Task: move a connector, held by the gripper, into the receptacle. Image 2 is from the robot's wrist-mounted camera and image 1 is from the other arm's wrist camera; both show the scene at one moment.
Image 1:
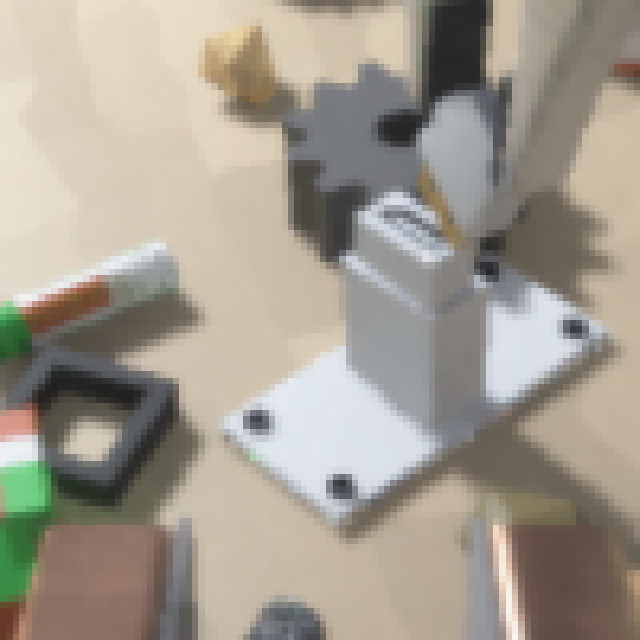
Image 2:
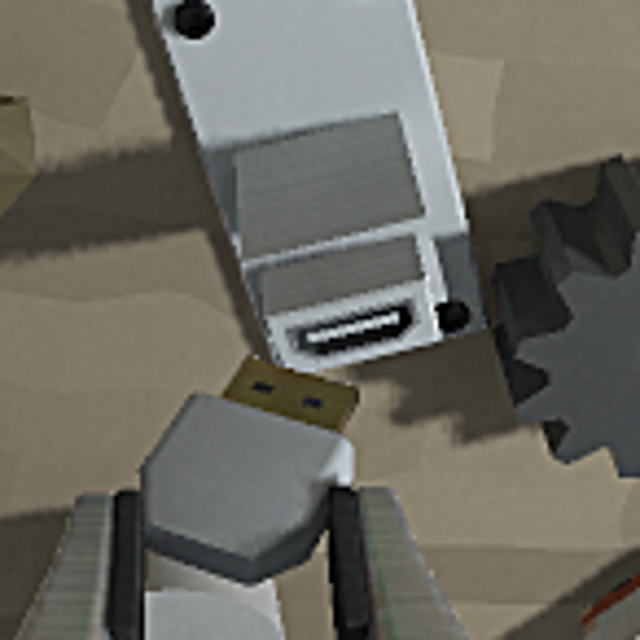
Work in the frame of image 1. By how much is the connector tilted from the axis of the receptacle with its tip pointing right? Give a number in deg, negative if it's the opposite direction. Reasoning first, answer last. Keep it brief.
Tip at (445, 212)
20 mm back along its center line: (484, 149)
If it were straight, that would be at (446, 112)
The difference has a component of 38.1 px right
At about 6.28 px/mm, that's 38.1 / 6.28 = 6.1 mm
Its back end leans asin(6.1 / 20) = 18° that way, so its tip points left
So: -18

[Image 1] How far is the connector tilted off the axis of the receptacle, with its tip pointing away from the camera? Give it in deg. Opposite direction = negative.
+21

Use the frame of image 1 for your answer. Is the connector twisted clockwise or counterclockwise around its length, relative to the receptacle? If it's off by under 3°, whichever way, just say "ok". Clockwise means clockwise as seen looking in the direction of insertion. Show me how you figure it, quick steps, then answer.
Across its tip, its midline runs from (427, 178) to (462, 247)
Matched to the receptacle, that would run from (419, 181) to (470, 244)
So it's rolled about 15° clockwise
So: clockwise

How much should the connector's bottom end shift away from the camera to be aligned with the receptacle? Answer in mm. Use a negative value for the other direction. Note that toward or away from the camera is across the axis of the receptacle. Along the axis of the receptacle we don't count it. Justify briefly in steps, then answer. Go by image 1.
Image 1: tip at (445, 212), receptacle at (414, 226)
Image 2: tip at (302, 383), receptacle at (354, 332)
Let g be the gap along the axis, d the offset away from image 1's camera, and s the offset to the right in image 1
s ≈ 5.2 mm
In image 1 it looks 2.2 mm out along the axis: 0.79 g + 0.62 d - 0.01 s = 2.2
In image 2 it looks -6.9 mm across the axis (right is positive): 0.79 d - 0.62 s = -6.9
Solving: g = 6.5 mm, d = -4.7 mm
So: +4.7

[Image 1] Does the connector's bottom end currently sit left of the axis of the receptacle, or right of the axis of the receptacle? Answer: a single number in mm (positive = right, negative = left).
+5.2

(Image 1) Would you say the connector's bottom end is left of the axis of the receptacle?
no
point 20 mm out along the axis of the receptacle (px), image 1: (414, 130)
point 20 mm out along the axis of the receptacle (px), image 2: (372, 445)
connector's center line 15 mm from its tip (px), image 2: (249, 473)
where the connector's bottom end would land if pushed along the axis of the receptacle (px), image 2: (299, 348)
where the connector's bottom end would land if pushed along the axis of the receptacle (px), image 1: (444, 243)

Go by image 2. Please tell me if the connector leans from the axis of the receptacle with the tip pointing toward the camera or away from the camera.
toward

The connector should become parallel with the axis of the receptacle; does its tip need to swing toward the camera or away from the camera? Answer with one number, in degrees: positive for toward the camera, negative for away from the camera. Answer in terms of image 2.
-3
